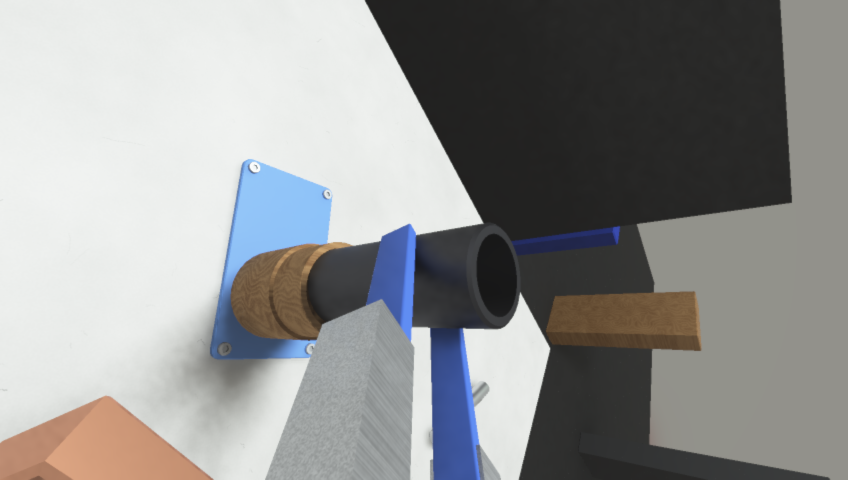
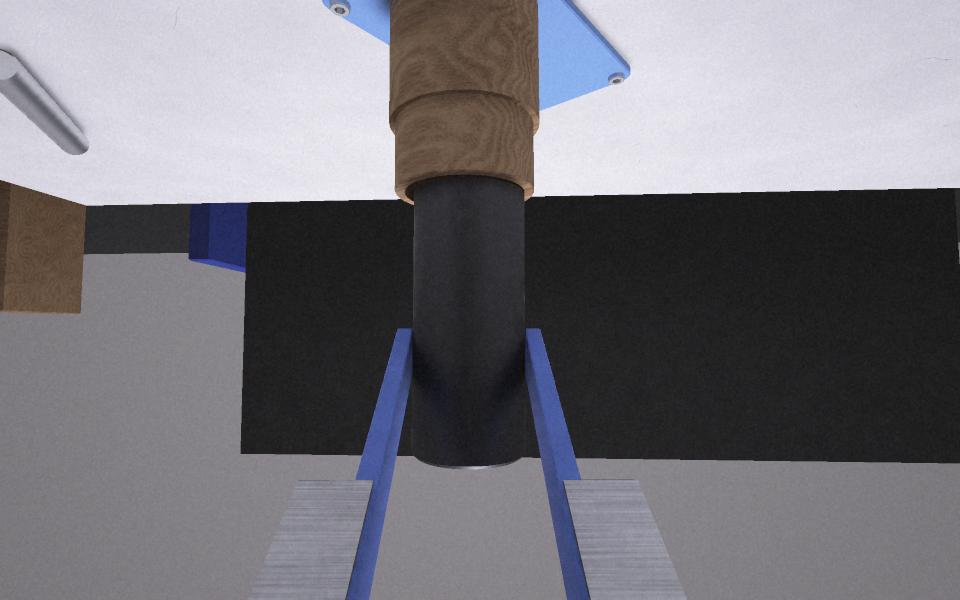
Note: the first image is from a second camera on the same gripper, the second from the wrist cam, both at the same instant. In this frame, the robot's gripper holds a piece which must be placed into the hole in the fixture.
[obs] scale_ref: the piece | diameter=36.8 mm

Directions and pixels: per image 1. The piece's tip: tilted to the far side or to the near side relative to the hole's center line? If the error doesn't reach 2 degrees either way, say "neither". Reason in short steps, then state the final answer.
If it were straight, the piece would be seen about 38° from end-on
It's seen about 38° from end-on
Its tail end leans 38 - 38 = 0°
Final answer: neither

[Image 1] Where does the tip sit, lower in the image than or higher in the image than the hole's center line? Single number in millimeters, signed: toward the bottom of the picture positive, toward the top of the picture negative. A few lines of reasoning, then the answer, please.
Tip at (341, 286), hole at (342, 289)
Gap along the axis ≈ 0.2 mm
Pushed straight in, it lands at (340, 286)
Its miss has a component of 2.7 px toward the top of the picture
Scale that way ≈ 2.07 px/mm
Offset = 2.7 / 2.07 = 1.3 mm
Final answer: -1.3

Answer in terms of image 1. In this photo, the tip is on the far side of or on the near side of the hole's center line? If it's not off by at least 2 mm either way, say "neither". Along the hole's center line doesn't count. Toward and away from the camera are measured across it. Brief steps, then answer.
Image 1: tip at (341, 286), hole at (342, 289)
Image 2: tip at (469, 195), hole at (464, 194)
Let g be the gap along the axis, d the offset away from image 1's camera, and s the offset downward in image 1
s ≈ -1.3 mm
In image 1 it looks -0.5 mm out along the axis: 0.62 g + 0.78 d = -0.5
In image 2 it looks 0.3 mm out along the axis: 0.96 g + 0.23 d - 0.18 s = 0.3
Solving: g = 0.3 mm, d = -0.9 mm
Final answer: neither

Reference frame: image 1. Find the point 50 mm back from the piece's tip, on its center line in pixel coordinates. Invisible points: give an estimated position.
(420, 280)

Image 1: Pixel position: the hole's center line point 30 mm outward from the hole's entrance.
(386, 285)

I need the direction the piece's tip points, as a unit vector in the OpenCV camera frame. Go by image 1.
[-0.78, 0.12, 0.62]

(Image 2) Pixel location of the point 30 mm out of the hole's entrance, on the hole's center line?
(464, 283)

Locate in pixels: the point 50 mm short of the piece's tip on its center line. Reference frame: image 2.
(468, 344)

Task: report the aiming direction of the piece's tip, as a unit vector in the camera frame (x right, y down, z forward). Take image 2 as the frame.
[0.00, -1.00, 0.06]

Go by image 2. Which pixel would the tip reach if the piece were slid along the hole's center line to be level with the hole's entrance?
(469, 194)
